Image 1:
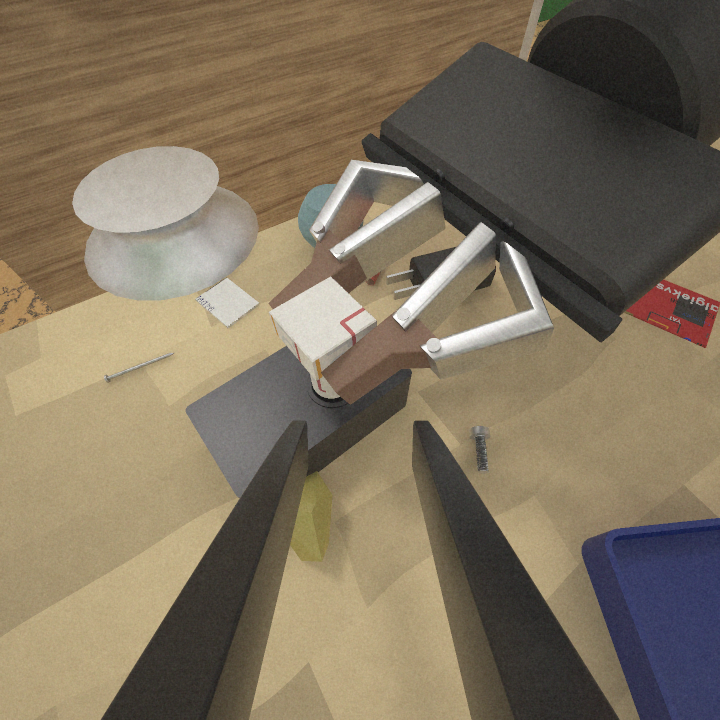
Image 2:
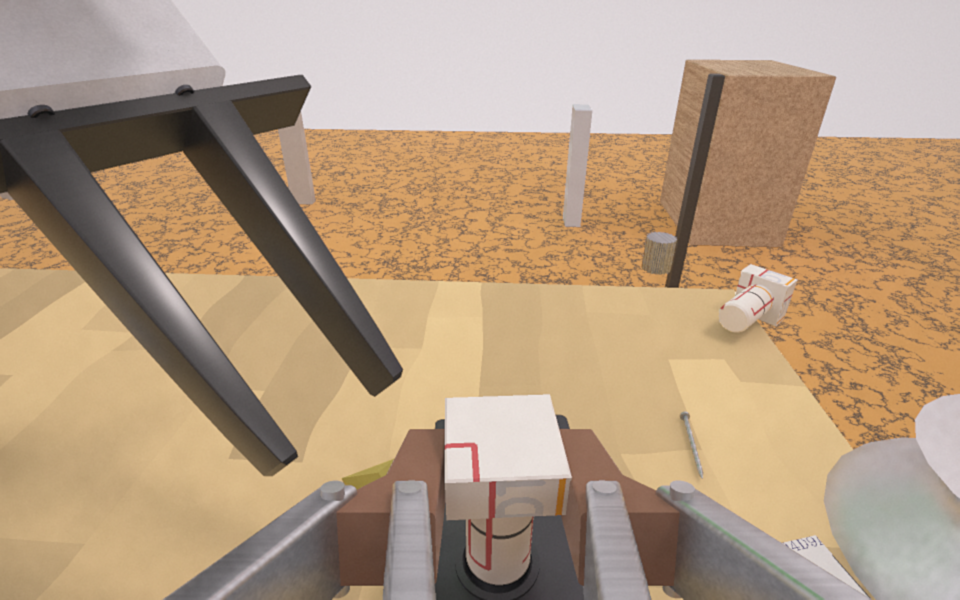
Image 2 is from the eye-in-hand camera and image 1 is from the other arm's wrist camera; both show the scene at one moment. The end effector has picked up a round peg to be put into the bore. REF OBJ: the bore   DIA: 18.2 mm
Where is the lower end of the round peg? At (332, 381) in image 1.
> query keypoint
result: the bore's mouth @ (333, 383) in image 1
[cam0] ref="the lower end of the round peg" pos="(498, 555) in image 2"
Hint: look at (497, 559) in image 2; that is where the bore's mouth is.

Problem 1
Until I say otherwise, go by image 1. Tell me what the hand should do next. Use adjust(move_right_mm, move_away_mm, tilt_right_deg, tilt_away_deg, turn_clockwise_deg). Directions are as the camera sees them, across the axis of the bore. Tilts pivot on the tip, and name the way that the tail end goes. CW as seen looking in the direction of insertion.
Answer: adjust(0.3, -0.1, 0, 0, 0)
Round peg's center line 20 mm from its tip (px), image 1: (328, 356)
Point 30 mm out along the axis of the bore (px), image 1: (327, 344)
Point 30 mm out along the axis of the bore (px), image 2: (499, 484)
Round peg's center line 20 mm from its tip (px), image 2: (499, 507)
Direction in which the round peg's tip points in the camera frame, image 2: [-0.01, 0.87, 0.50]
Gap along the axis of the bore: 1.1 mm
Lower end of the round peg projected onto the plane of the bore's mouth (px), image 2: (498, 558)
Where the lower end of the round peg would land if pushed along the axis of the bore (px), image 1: (332, 383)
